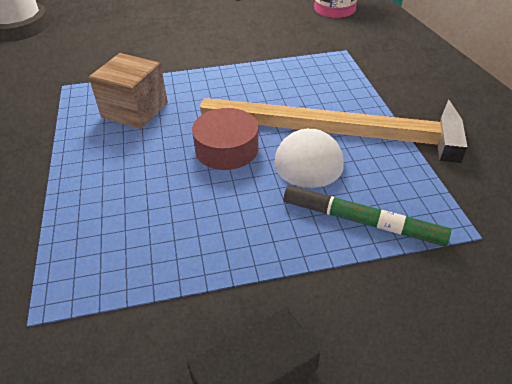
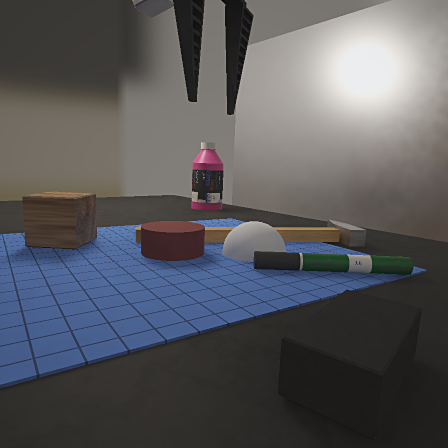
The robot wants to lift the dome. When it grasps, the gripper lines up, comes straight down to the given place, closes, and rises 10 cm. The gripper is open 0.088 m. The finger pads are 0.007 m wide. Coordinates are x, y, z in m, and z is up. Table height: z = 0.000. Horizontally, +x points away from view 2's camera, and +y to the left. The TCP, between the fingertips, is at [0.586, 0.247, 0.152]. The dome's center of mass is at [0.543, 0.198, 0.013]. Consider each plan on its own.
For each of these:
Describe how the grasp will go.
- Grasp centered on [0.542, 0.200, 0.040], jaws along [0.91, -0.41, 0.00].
The fingers miss it, and close on air.
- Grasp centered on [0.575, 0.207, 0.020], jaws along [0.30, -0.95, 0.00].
The fingers miss it, and close on air.
